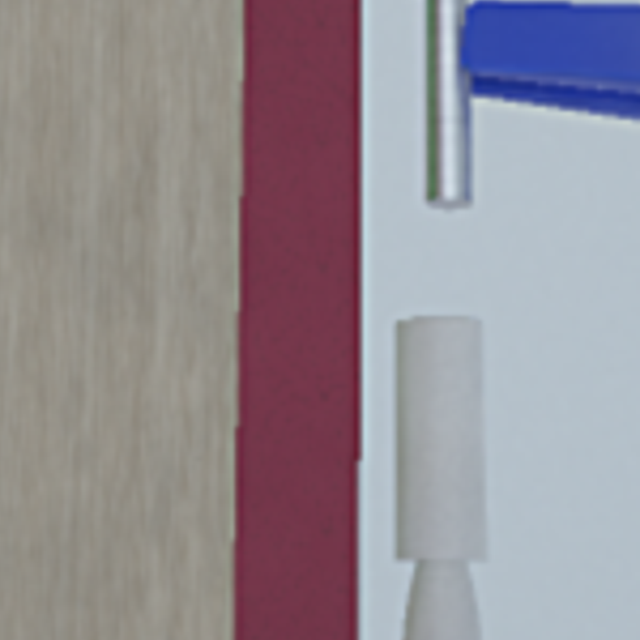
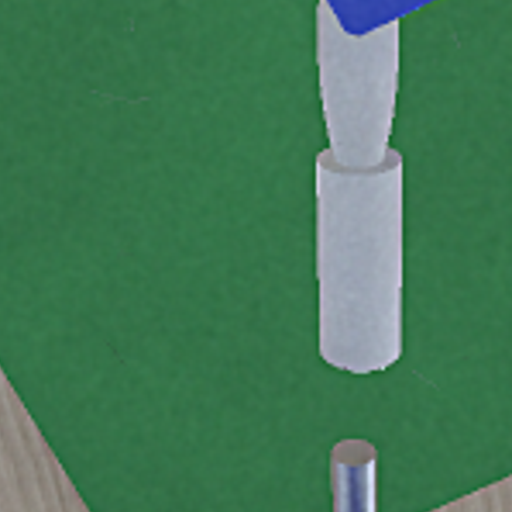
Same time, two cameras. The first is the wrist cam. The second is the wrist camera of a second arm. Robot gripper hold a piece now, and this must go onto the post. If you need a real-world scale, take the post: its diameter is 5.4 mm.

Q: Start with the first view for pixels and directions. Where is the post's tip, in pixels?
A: [449, 204]
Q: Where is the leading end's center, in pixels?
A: [438, 322]
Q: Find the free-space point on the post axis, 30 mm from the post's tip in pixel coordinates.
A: [453, 483]
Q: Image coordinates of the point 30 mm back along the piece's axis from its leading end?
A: [442, 617]
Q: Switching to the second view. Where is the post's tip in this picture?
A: [353, 452]
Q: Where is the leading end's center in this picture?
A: [360, 350]
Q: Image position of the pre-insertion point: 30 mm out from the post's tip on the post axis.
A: [351, 226]
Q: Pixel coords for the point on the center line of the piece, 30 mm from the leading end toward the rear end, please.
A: [358, 111]
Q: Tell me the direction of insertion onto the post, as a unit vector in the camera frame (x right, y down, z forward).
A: [0.02, 0.94, 0.34]
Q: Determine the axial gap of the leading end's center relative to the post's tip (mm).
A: 13.2 mm
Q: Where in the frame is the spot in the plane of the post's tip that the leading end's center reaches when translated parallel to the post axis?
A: [361, 445]
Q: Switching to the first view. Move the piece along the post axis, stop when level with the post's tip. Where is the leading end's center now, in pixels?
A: [437, 202]
